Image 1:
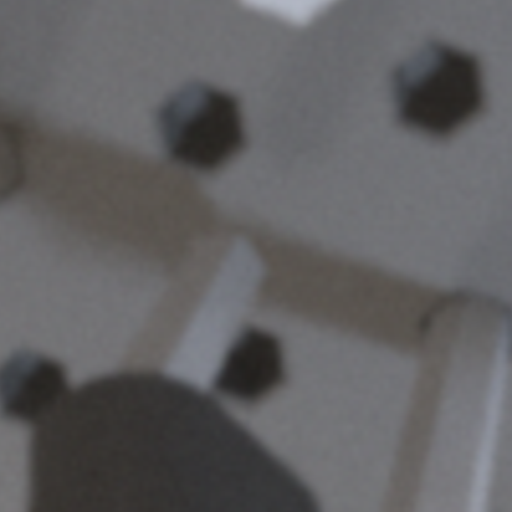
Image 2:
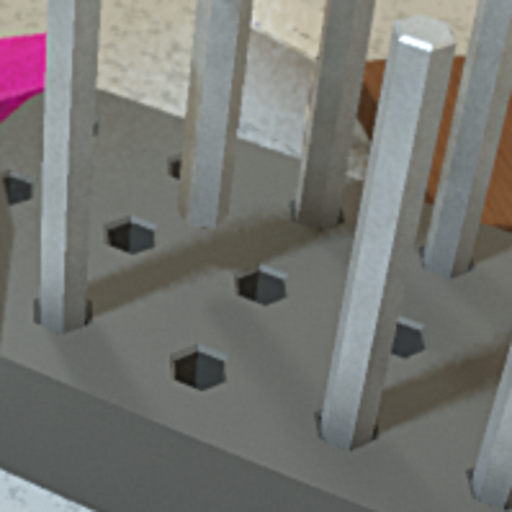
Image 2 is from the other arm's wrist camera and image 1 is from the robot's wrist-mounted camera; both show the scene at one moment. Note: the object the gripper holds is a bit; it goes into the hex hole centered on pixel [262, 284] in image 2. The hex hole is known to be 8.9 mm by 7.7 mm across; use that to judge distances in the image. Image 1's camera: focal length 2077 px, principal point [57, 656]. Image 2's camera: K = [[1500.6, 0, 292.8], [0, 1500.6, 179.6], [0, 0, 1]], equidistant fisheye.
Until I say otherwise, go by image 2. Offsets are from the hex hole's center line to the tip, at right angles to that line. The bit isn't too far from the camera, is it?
Yes, it is.
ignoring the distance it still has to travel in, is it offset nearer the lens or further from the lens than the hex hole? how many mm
further from the lens, 1.6 mm
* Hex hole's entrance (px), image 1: [199, 128]
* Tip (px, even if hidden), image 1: [223, 269]
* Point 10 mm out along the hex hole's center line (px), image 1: [179, 156]
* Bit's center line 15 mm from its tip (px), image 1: [194, 323]
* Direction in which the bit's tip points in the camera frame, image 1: [0.24, -0.47, 0.85]
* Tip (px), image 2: [202, 215]
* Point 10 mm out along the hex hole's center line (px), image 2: [269, 236]
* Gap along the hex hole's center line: 11.4 mm
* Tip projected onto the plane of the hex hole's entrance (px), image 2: [196, 270]
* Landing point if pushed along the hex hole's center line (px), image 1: [243, 233]
